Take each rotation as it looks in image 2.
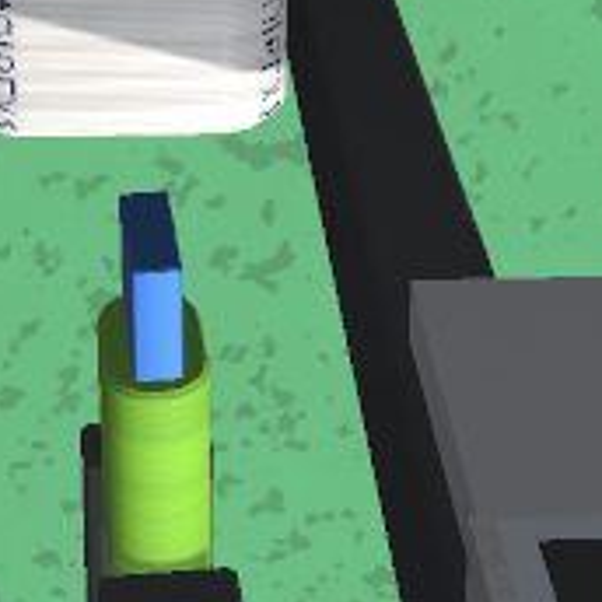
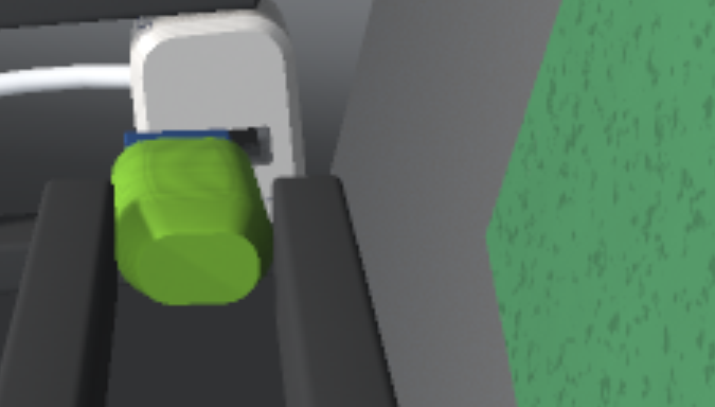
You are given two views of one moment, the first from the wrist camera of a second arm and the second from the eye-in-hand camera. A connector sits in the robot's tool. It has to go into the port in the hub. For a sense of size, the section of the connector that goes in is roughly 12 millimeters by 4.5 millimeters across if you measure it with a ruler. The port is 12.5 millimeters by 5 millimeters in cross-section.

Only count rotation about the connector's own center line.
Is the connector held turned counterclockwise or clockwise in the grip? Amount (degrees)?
0°
